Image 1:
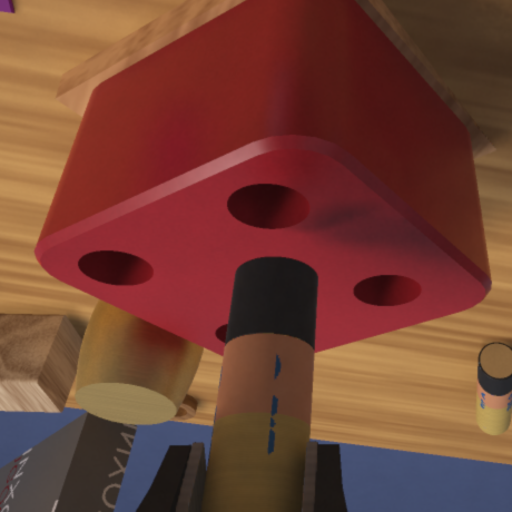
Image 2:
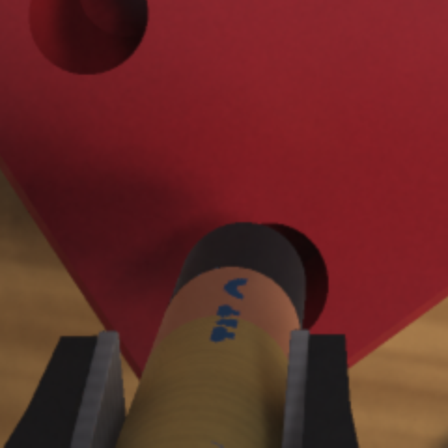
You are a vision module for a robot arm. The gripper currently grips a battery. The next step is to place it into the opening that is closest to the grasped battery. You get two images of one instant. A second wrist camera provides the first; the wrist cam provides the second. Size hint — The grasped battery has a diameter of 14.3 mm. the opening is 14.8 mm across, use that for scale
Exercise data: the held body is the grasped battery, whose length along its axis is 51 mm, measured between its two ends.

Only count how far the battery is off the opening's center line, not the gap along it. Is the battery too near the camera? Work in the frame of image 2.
Yes

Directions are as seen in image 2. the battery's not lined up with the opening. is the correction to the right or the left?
to the right
